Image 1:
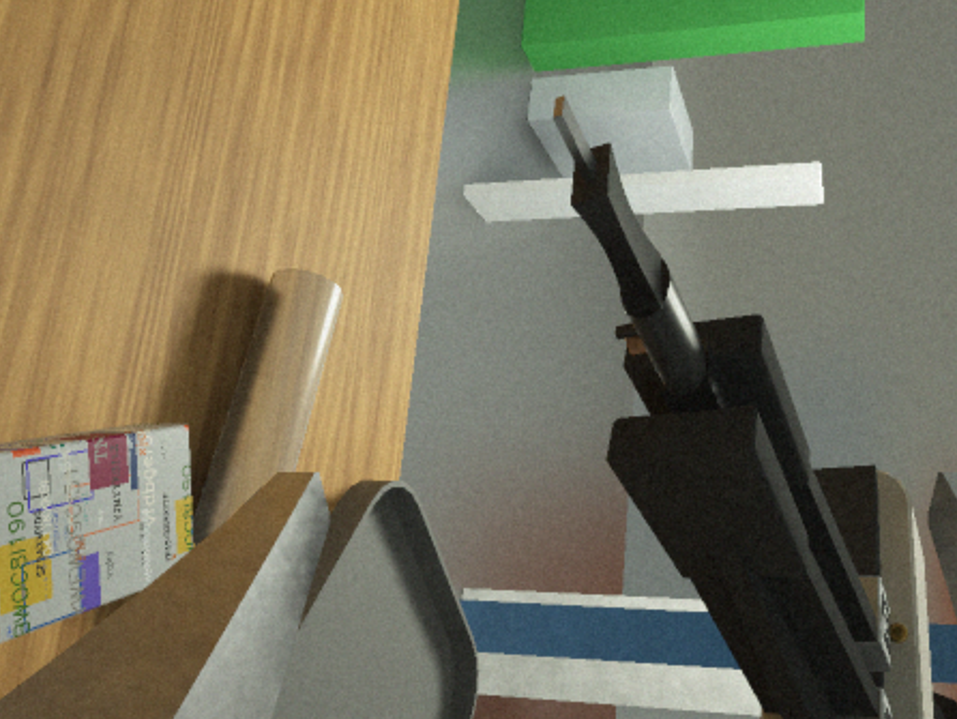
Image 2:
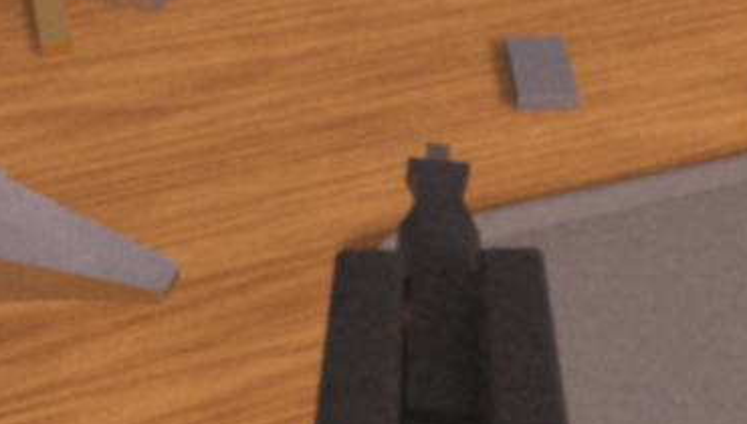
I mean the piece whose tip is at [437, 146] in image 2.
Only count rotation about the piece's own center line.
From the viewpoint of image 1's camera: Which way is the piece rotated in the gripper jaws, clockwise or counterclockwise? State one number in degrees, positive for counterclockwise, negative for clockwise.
7
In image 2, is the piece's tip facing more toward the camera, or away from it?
away
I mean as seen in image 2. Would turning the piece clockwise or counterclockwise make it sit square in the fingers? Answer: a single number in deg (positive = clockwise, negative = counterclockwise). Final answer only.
-7
